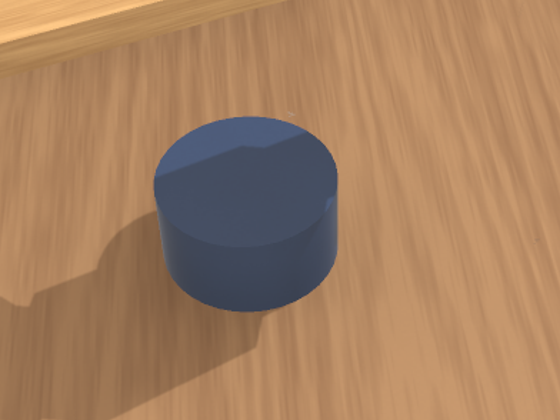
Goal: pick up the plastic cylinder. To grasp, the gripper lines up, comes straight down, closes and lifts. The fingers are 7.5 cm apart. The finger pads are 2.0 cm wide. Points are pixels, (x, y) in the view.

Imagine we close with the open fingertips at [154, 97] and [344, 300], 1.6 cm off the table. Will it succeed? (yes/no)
yes
